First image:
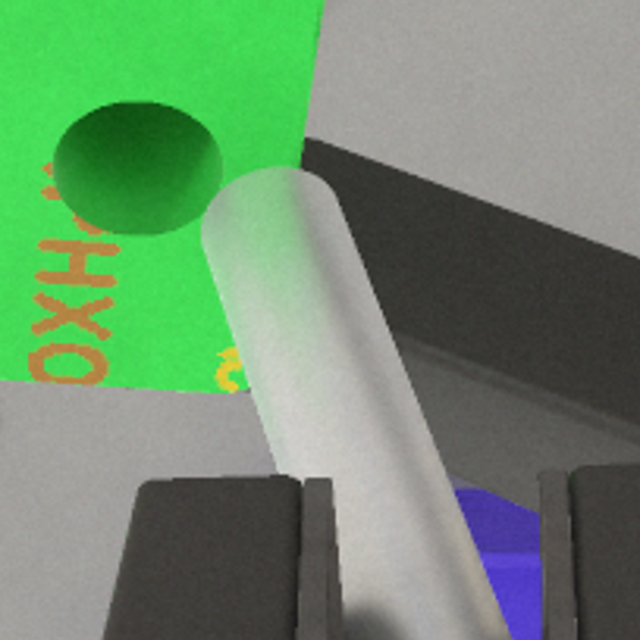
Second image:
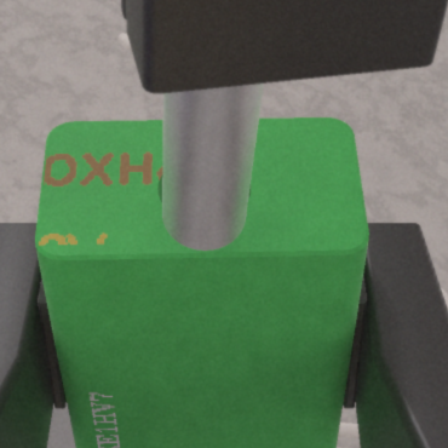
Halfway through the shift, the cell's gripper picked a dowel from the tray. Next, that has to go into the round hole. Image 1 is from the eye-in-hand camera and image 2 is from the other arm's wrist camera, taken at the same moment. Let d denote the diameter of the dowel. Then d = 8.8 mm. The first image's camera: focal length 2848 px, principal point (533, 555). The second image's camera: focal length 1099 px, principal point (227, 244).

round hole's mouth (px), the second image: (204, 187)

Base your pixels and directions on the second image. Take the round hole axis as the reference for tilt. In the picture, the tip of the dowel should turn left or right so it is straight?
right
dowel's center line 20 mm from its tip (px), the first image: (343, 423)
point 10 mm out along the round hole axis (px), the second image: (203, 122)
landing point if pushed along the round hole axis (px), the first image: (265, 181)

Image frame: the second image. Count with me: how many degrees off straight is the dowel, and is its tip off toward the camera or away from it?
10 degrees, away from the camera.
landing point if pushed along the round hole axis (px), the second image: (204, 240)

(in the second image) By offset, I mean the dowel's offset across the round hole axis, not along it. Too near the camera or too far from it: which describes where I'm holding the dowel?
Too near the camera.

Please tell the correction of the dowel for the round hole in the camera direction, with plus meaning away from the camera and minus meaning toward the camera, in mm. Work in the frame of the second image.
+8 mm
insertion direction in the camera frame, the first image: [-0.11, -0.71, 0.70]
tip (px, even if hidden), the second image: (203, 219)
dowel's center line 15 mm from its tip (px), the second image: (209, 133)
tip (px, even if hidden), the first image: (267, 216)
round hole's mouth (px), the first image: (138, 170)

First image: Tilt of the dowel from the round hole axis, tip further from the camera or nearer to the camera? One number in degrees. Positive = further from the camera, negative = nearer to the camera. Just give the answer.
1
